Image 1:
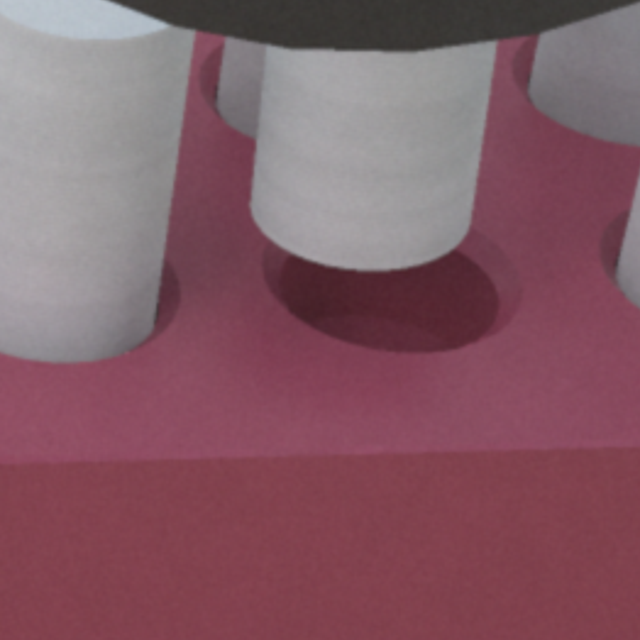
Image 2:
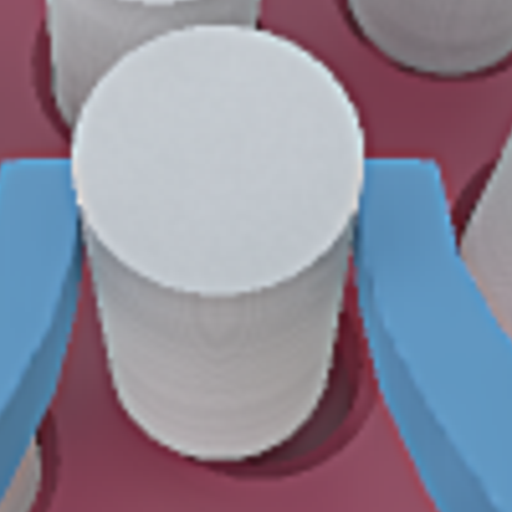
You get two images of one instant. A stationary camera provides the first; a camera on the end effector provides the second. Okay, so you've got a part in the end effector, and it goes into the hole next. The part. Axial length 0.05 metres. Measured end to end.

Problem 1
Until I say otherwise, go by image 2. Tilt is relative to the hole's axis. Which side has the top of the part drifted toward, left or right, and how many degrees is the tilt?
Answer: Left, 3°
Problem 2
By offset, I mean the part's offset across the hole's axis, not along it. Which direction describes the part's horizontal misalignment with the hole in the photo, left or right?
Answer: Left
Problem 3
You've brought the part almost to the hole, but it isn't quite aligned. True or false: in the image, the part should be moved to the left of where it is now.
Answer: False
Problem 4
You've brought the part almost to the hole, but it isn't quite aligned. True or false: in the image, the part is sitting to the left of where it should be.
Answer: True
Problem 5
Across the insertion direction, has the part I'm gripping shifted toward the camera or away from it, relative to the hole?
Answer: It has shifted toward the camera.
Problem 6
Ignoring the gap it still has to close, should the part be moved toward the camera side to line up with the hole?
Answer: No
